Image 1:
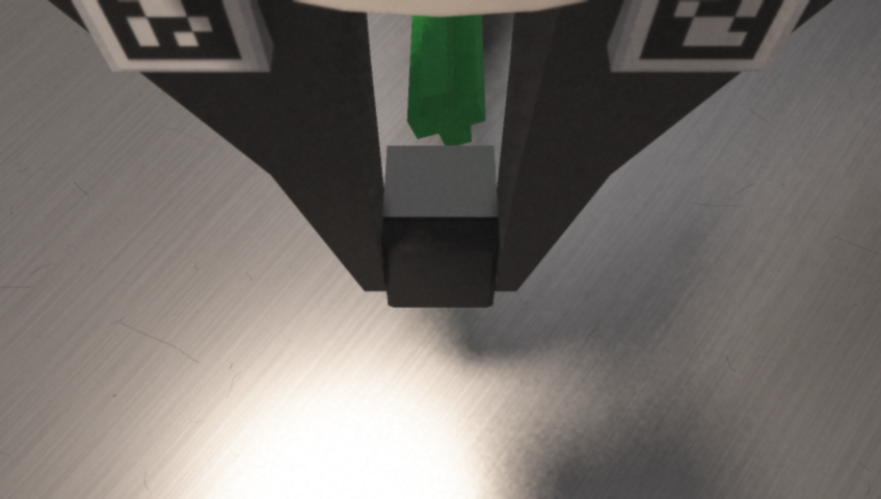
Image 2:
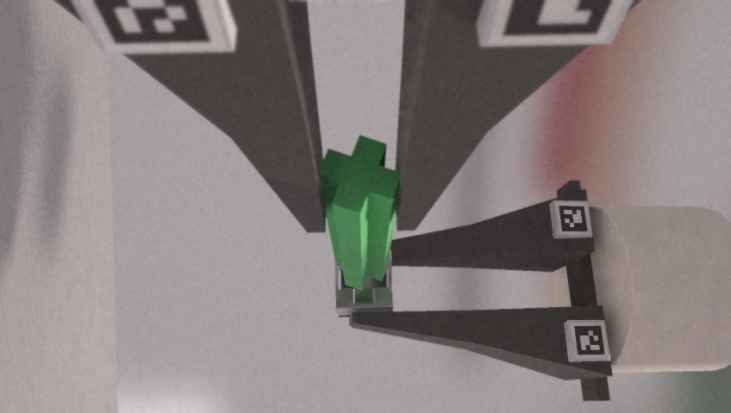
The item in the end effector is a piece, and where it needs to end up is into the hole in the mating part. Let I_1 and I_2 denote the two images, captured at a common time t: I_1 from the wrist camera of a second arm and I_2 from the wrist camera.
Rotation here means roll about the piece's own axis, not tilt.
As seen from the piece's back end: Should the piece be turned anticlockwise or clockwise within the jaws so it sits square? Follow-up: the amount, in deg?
21° anticlockwise
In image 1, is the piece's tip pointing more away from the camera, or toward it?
toward
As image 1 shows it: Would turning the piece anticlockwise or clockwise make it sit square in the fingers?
clockwise
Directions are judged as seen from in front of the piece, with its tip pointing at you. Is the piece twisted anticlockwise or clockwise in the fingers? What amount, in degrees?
21° anticlockwise
